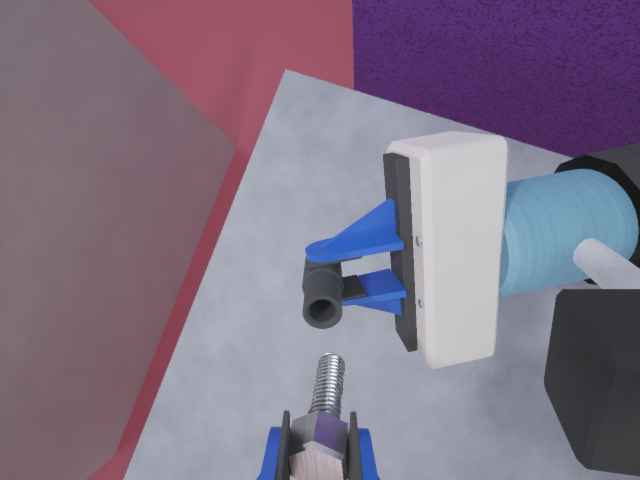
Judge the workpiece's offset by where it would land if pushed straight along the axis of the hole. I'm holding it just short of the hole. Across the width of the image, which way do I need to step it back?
To the left.

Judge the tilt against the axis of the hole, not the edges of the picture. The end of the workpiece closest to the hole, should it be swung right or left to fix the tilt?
It should be swung left.

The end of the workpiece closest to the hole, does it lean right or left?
It leans right.

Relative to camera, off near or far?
Far

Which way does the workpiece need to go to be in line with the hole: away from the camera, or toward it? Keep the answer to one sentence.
It needs to go toward the camera.
